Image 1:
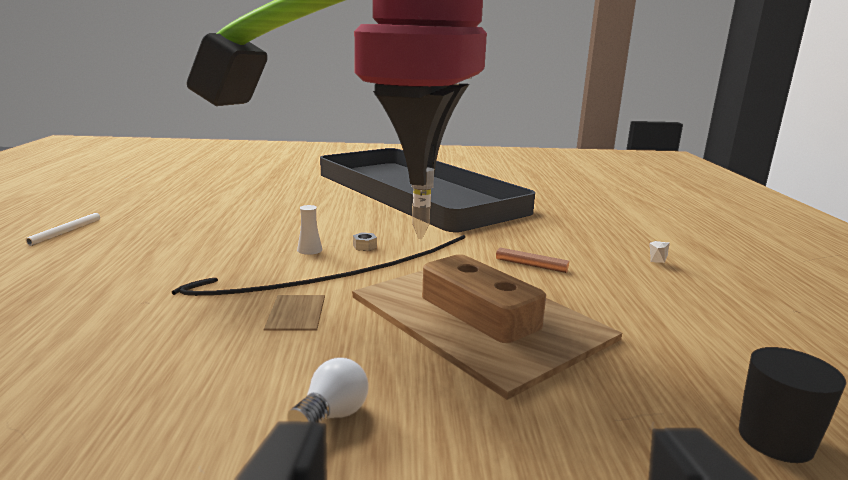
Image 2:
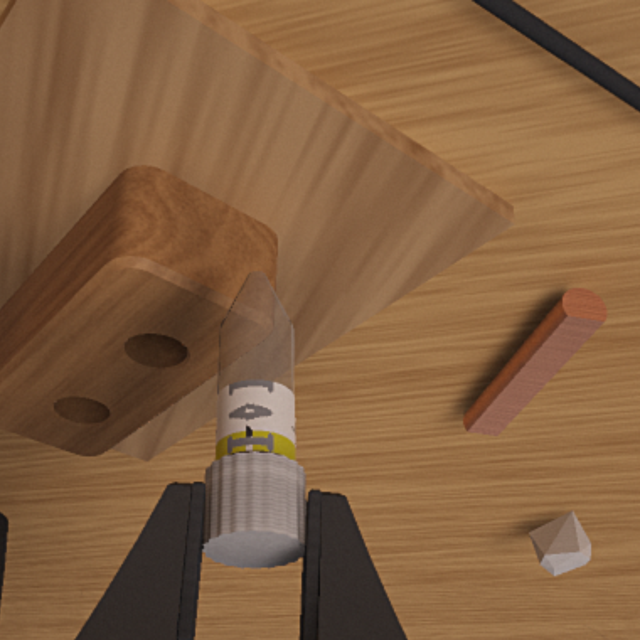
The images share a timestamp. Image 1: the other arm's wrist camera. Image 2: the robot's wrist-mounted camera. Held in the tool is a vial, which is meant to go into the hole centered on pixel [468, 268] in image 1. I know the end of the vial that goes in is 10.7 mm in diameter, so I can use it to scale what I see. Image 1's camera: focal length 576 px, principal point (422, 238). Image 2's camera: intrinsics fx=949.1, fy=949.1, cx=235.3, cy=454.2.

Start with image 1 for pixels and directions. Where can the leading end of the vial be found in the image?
(420, 238)
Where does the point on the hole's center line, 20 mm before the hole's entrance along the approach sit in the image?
(470, 235)
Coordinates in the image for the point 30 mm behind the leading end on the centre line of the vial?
(422, 191)
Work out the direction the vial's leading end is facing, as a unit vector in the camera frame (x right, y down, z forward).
[-0.04, 0.95, 0.30]
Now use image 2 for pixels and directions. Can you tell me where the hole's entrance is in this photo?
(155, 353)
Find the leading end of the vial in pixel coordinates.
(256, 276)
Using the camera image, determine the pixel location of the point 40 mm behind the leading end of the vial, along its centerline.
(254, 524)
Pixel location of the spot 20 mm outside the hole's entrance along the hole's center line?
(144, 449)
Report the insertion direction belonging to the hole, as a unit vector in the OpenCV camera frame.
[0.06, -0.89, 0.45]
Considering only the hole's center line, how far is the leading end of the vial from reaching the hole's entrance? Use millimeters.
7.6 mm
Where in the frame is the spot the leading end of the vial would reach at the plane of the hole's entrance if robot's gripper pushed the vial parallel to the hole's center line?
(259, 236)
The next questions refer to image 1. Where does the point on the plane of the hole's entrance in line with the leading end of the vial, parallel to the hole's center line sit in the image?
(419, 250)
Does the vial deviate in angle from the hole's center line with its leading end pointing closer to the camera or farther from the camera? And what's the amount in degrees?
closer, 2°
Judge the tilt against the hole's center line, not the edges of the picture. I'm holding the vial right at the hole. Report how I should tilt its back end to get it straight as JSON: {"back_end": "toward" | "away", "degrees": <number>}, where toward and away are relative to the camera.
{"back_end": "toward", "degrees": 2}
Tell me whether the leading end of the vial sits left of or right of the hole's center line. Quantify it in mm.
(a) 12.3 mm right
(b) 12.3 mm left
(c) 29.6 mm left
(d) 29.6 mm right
c
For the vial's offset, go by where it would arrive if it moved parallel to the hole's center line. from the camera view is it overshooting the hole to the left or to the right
to the left
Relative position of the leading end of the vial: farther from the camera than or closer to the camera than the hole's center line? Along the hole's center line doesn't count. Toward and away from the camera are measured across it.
farther
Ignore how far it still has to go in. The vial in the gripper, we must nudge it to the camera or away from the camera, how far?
To the camera, 25.3 mm.
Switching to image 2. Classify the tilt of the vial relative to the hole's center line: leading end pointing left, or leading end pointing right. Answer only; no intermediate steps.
left
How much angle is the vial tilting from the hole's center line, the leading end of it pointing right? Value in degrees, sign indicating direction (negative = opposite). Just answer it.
-2
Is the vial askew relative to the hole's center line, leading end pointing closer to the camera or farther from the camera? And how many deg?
0°
